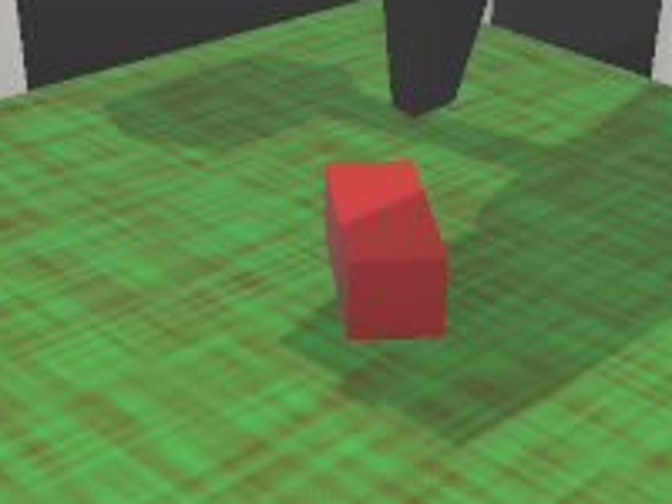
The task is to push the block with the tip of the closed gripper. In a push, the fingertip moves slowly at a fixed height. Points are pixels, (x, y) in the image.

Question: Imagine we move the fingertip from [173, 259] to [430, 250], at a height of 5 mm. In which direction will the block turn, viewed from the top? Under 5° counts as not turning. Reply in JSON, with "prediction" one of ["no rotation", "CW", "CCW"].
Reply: {"prediction": "CW"}
